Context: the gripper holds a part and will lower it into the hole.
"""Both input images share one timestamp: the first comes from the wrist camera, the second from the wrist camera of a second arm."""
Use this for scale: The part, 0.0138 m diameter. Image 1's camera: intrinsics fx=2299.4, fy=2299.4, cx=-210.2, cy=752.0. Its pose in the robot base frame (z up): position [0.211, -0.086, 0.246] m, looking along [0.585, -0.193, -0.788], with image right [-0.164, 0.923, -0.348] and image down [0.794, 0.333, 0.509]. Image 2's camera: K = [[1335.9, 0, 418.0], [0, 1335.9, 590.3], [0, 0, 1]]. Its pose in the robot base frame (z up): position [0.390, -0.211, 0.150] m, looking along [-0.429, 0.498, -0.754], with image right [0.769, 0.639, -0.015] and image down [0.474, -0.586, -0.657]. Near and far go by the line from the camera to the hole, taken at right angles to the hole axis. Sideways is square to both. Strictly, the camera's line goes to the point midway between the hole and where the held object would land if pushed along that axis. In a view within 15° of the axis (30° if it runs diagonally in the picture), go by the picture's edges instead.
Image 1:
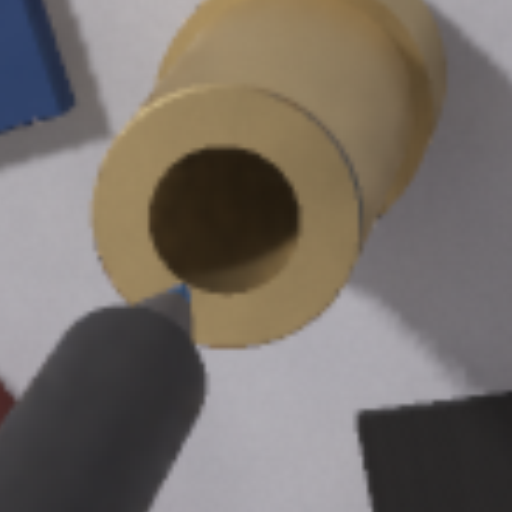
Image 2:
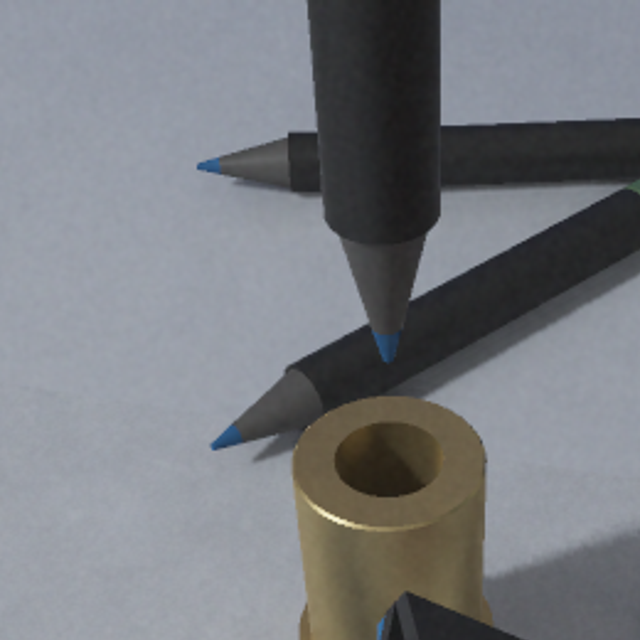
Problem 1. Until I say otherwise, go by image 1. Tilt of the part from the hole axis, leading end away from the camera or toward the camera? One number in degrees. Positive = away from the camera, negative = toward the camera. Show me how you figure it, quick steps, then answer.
If it were straight, the part would be seen about 23° from end-on
It's seen about 23° from end-on
Its back end leans 23 - 23 = 0°
=> 0
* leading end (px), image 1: (182, 291)
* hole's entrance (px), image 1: (223, 221)
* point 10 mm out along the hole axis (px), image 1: (203, 254)
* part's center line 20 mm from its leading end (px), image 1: (133, 370)
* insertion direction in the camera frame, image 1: [0.35, -0.51, 0.79]
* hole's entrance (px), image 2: (388, 458)
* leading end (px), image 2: (388, 359)
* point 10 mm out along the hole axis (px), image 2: (386, 404)
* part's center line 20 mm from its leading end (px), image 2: (382, 226)
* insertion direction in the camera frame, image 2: [0.02, 0.66, 0.75]
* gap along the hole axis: 18.2 mm
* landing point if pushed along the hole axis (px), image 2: (392, 461)
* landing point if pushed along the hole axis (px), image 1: (220, 227)
